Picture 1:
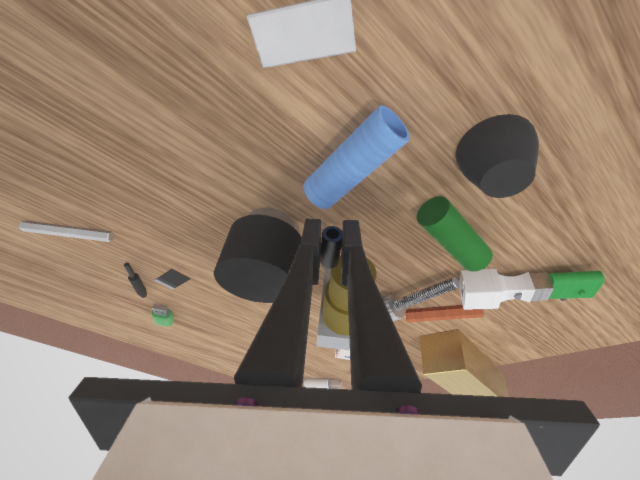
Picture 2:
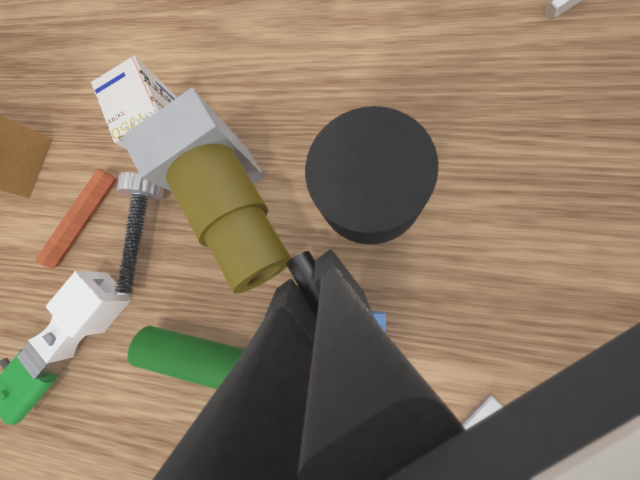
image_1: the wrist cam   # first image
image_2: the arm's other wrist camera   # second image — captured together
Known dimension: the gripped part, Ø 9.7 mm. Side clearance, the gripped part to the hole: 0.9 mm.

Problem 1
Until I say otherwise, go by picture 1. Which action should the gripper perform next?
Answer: Swing the gripped part's back end 2 degrees away from the camera, pivoting on its tip. Move the gripped part 13.0 mm right and 3.9 mm toward the camera. Then push it straight in.
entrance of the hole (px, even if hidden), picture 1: (353, 271)
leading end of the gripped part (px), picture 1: (329, 260)
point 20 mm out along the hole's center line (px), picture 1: (359, 246)
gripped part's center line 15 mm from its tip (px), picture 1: (331, 243)
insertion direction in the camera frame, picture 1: [-0.04, 0.63, 0.77]
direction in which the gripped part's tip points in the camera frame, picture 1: [-0.05, 0.60, 0.80]
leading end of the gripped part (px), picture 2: (297, 258)
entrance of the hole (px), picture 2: (263, 276)
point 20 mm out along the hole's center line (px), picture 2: (292, 327)
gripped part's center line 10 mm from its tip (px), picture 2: (311, 282)
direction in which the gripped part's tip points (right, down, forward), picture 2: [-0.51, -0.83, 0.25]
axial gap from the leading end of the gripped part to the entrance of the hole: 0.4 mm
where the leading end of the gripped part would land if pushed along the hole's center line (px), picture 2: (297, 257)
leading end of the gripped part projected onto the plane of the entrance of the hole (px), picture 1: (329, 260)
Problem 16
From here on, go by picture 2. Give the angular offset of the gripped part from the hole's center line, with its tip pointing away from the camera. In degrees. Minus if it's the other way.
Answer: +2
